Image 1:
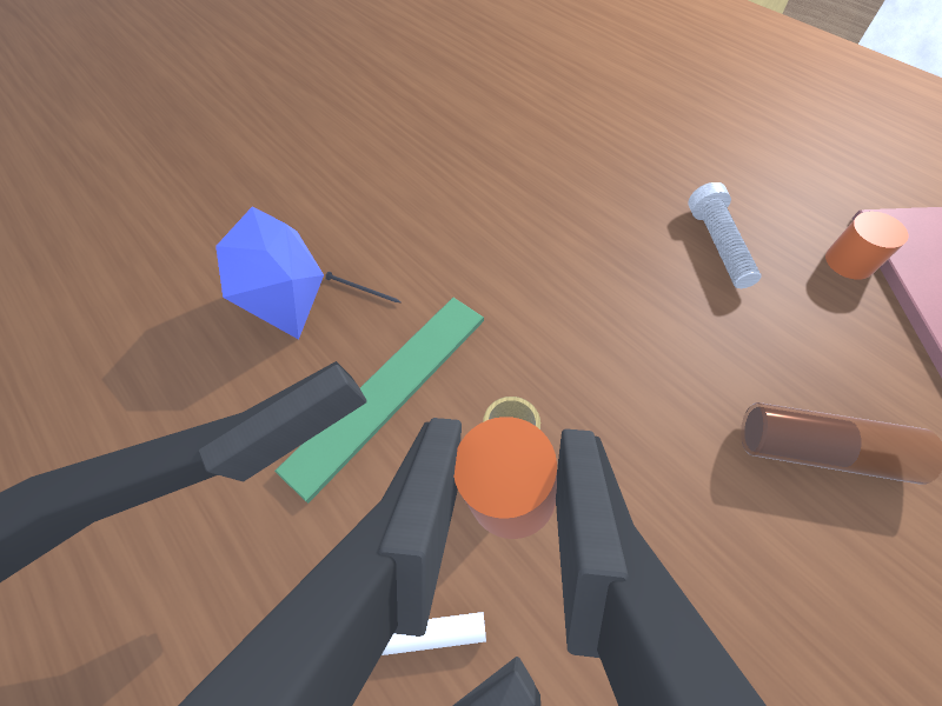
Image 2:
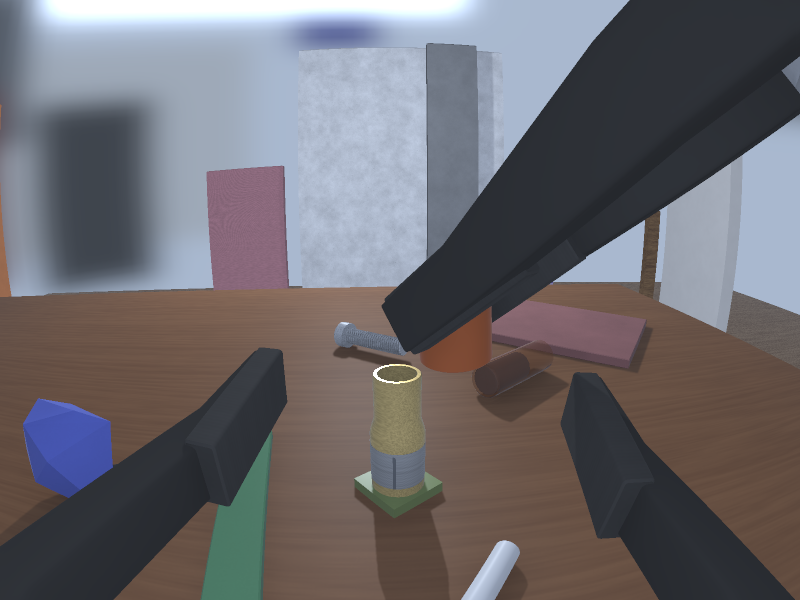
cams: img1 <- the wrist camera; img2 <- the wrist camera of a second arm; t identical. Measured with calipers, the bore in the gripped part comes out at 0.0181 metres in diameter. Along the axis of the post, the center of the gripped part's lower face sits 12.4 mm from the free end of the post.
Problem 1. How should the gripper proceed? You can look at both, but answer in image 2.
Swing the gripped part's top 4.7° to the right and 4.2° further from the camera, pivoting on its lower end. Shift the gripped part 19 mm to the left and 15 mm further from the camera. Then guide it straight on.
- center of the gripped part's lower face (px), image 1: [512, 493]
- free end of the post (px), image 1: [511, 422]
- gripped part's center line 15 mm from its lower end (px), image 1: [507, 475]
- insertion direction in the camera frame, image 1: [0.03, 0.50, 0.87]
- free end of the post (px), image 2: [397, 373]
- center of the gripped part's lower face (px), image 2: [456, 356]
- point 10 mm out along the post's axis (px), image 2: [396, 346]
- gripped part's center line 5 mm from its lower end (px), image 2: [455, 341]
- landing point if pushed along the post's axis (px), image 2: [454, 392]
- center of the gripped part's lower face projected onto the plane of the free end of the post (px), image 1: [511, 504]

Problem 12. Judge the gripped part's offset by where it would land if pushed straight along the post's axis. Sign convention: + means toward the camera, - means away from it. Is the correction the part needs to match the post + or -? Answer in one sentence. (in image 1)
The correction is -.

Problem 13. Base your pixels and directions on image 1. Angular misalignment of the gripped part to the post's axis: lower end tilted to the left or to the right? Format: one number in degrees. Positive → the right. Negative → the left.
+6.3
